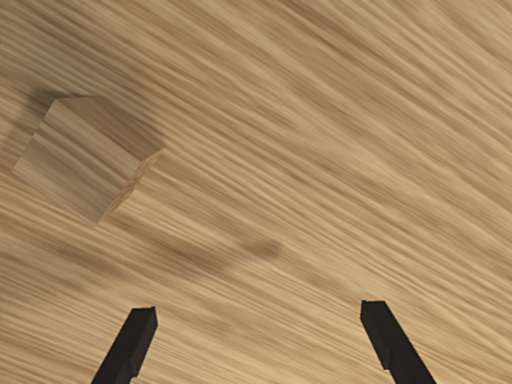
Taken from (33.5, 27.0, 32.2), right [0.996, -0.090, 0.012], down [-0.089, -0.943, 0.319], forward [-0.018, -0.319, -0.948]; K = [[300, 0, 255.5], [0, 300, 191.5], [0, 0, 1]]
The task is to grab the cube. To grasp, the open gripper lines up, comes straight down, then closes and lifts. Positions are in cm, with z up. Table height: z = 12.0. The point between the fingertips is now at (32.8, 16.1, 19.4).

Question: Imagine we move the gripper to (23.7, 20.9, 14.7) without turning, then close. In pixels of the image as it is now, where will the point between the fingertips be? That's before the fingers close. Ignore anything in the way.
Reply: (104, 208)

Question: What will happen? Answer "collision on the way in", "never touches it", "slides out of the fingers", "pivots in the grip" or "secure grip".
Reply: slides out of the fingers
